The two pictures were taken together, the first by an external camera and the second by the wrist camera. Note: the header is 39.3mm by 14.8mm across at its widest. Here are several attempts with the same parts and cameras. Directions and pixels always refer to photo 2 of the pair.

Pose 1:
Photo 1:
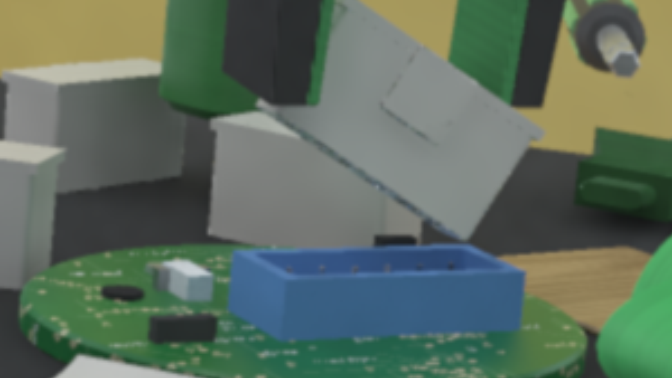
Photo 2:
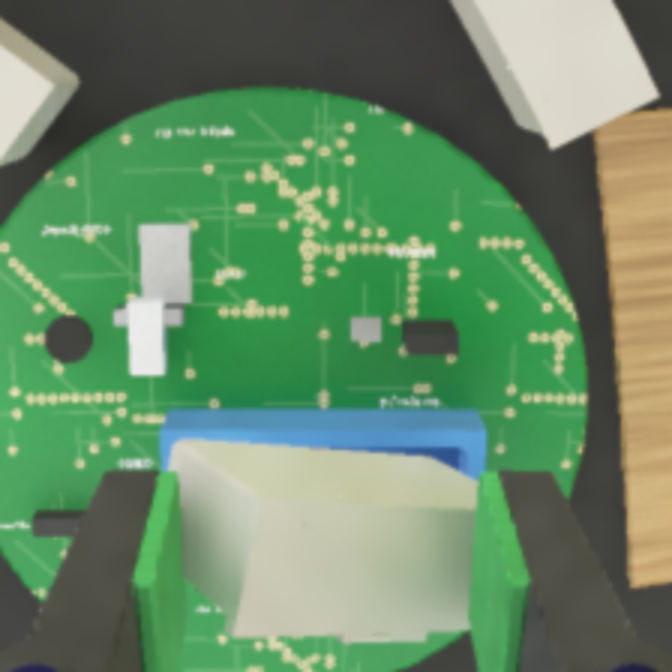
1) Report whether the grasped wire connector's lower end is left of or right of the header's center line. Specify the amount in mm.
Left, 2.8 mm
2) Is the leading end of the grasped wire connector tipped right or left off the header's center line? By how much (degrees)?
Left, 31 deg
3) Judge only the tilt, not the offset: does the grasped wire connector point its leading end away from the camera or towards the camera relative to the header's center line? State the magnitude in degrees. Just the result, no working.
Towards, 1 deg
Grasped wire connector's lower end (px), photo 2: [301, 502]
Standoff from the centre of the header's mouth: 13.5 mm

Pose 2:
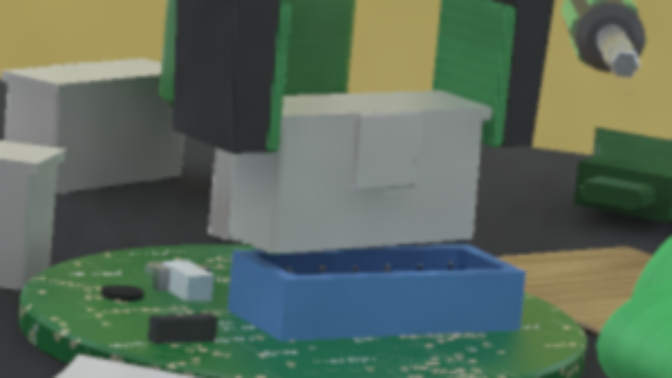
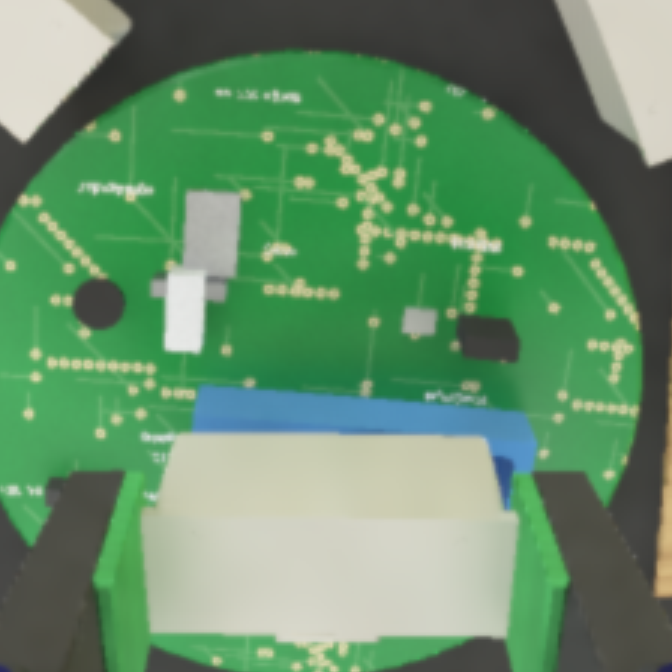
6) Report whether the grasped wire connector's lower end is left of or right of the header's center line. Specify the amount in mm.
Left, 3.6 mm
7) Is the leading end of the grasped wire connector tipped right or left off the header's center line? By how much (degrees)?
Right, 1 deg
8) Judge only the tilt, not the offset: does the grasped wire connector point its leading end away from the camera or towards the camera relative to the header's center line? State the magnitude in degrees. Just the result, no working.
0 deg
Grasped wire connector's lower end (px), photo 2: [330, 485]
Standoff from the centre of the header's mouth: 3.4 mm

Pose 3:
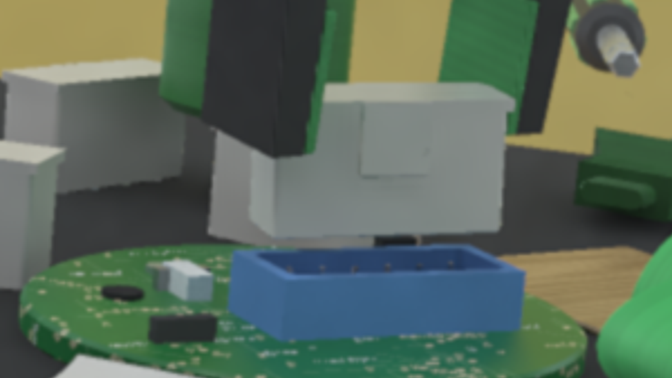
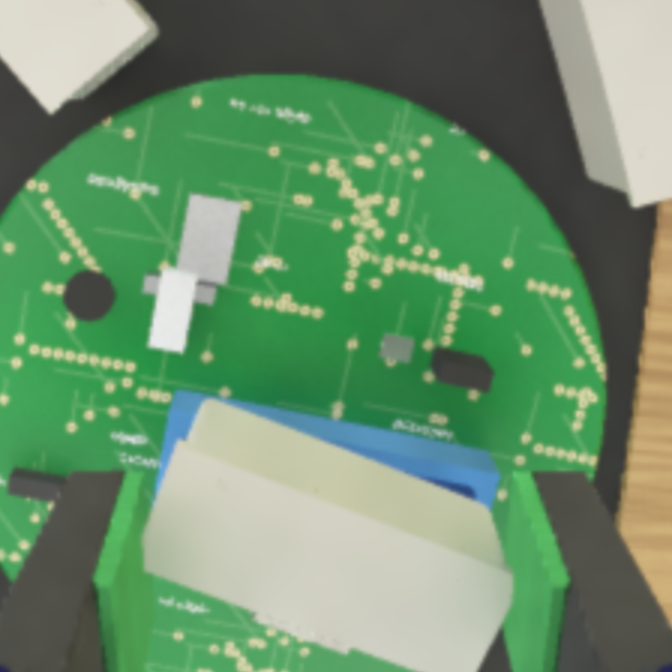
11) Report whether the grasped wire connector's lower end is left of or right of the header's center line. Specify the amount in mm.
Right, 1.1 mm
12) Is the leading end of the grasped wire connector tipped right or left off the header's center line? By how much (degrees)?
Right, 3 deg
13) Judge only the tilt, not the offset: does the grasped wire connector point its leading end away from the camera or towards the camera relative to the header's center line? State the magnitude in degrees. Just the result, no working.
Away, 1 deg
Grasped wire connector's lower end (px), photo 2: [329, 502]
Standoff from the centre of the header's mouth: 5.2 mm

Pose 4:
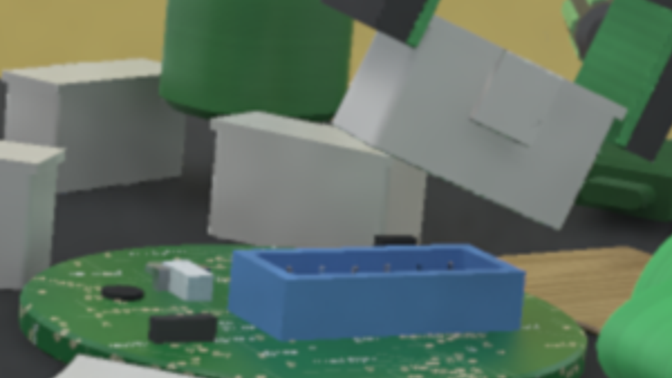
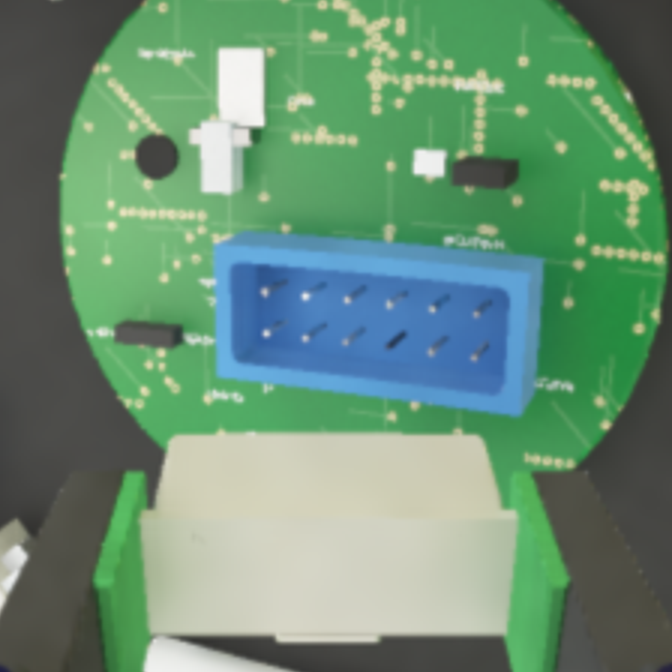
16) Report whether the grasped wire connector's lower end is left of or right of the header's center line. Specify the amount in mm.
Right, 1.3 mm
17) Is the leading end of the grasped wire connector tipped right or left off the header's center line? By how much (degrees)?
Left, 21 deg
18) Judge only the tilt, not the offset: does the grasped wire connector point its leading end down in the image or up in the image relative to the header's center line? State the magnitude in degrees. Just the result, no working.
Up, 3 deg
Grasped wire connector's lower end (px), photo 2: [326, 485]
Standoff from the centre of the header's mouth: 17.3 mm

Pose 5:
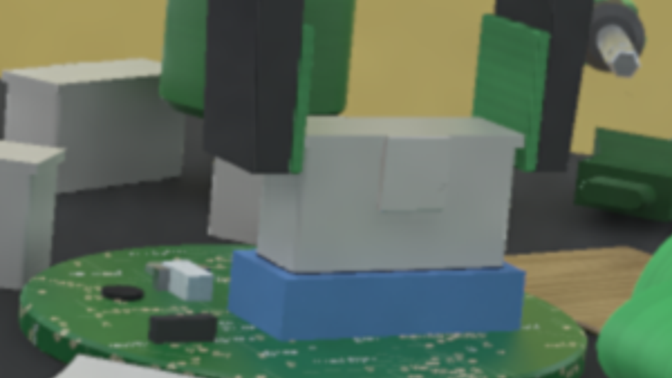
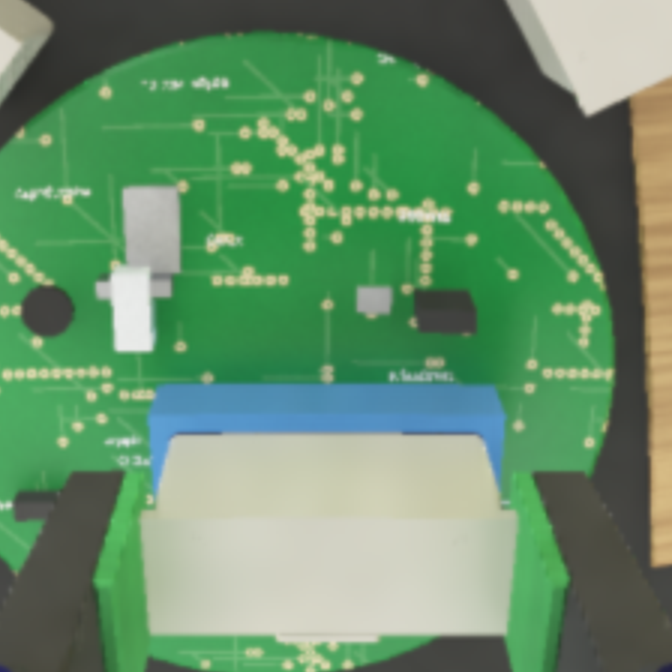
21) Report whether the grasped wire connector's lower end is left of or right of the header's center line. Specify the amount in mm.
0.0 mm
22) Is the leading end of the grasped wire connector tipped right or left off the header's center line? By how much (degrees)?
0 deg
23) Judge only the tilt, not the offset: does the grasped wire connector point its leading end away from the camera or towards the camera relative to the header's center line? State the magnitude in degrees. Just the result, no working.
0 deg
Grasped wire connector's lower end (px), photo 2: [326, 485]
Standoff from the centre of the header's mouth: 0.1 mm

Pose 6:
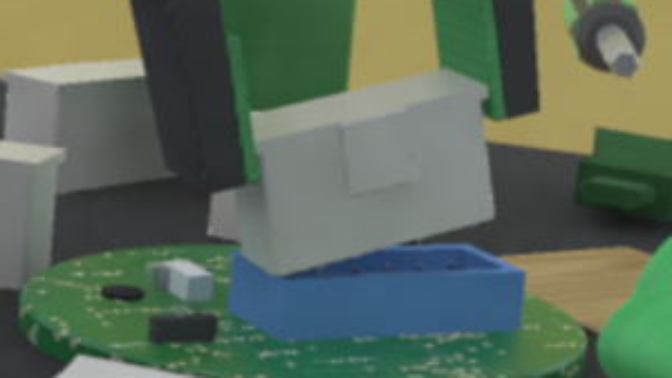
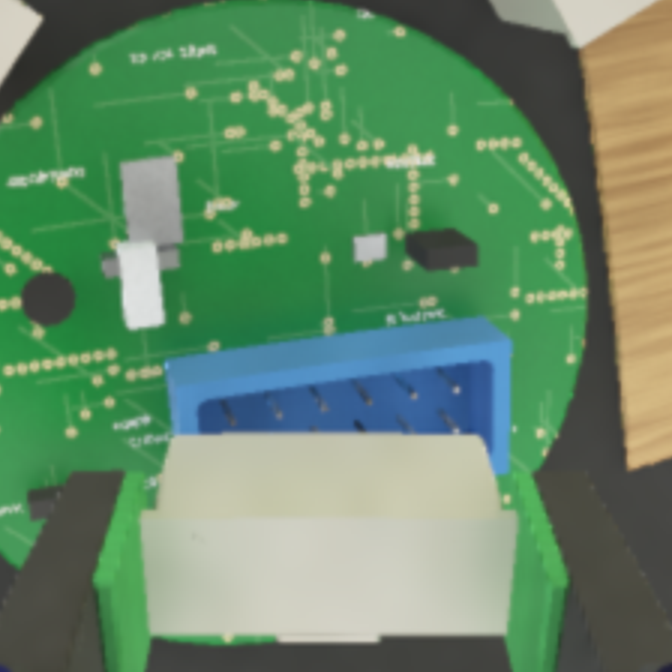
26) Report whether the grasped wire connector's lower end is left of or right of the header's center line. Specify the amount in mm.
Left, 4.6 mm
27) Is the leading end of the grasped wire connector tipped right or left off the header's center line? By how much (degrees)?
Right, 14 deg
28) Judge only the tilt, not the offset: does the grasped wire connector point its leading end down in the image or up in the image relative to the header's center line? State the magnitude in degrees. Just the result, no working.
0 deg
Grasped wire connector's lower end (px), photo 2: [326, 485]
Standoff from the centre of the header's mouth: 5.2 mm
